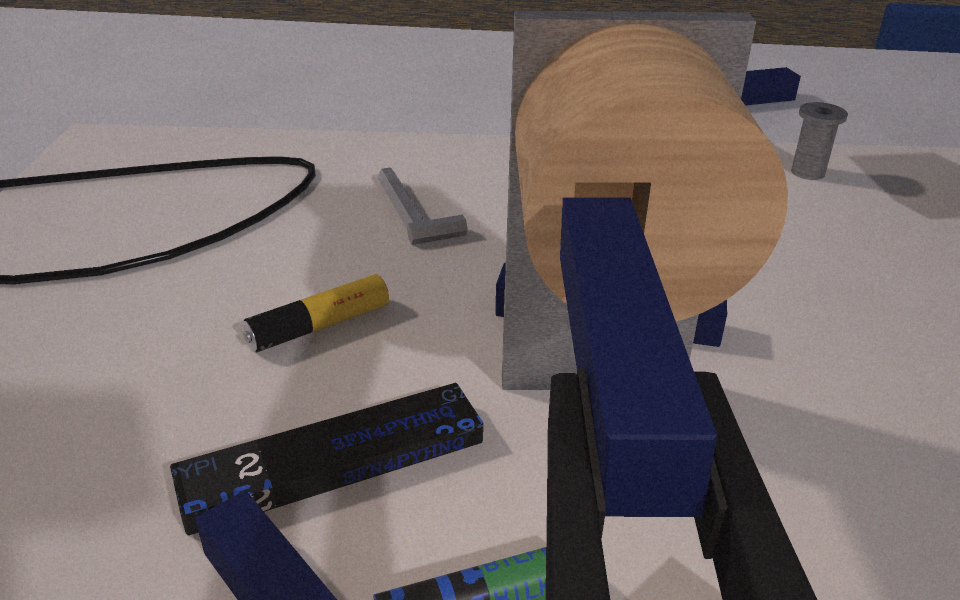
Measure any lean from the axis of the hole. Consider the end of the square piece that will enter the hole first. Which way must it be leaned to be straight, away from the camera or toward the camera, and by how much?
Toward the camera, 5.9°

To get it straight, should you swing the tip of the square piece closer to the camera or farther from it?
closer

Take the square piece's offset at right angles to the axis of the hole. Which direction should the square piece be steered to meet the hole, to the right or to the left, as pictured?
It should be steered to the right.
